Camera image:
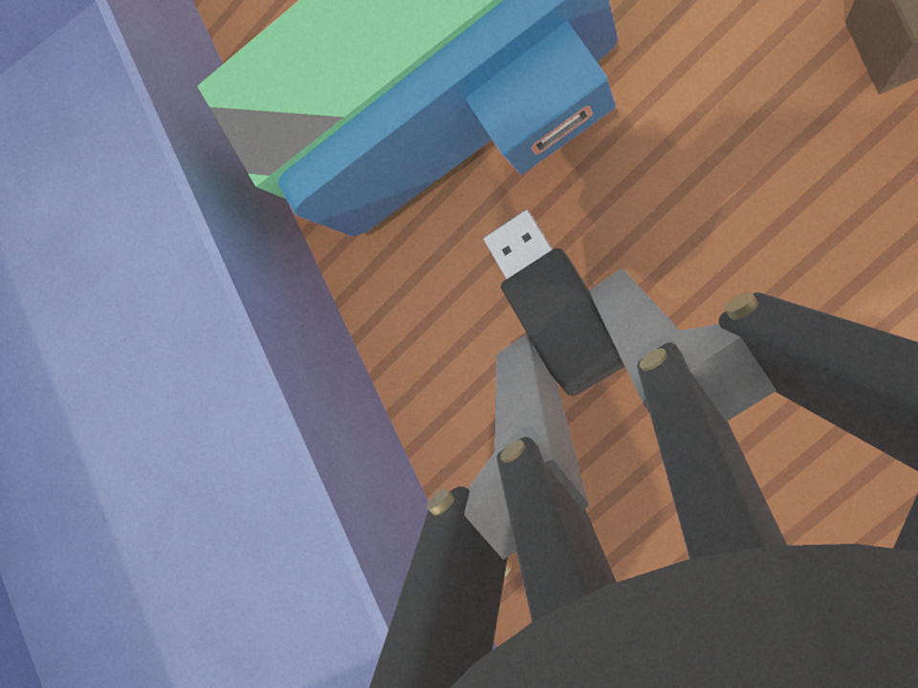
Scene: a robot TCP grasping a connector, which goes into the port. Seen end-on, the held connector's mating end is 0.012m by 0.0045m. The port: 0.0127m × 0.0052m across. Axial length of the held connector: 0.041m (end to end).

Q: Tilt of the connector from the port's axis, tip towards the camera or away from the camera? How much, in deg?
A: away, 5 degrees

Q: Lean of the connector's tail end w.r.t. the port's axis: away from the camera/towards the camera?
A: towards

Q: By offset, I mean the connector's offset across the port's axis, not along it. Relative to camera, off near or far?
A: Far

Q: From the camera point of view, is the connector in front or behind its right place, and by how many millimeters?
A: Behind, 7.9 mm

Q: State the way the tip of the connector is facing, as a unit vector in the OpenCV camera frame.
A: [-0.46, -0.85, 0.26]

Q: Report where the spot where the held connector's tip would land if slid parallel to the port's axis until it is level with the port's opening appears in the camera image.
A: (488, 196)

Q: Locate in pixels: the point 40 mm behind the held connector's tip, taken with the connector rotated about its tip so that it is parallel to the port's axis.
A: (603, 374)

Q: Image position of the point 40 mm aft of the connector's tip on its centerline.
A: (596, 376)

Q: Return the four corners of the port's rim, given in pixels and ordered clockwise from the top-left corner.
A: (535, 145), (585, 108), (588, 116), (539, 151)

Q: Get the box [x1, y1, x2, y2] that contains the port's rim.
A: [535, 108, 588, 151]

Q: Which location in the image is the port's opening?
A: (561, 130)

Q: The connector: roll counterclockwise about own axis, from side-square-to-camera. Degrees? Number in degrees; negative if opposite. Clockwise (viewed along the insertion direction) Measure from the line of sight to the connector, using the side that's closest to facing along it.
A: +6

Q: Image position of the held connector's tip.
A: (507, 225)

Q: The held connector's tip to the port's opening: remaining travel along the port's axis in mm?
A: 8.4 mm

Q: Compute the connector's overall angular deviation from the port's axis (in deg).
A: 5 degrees
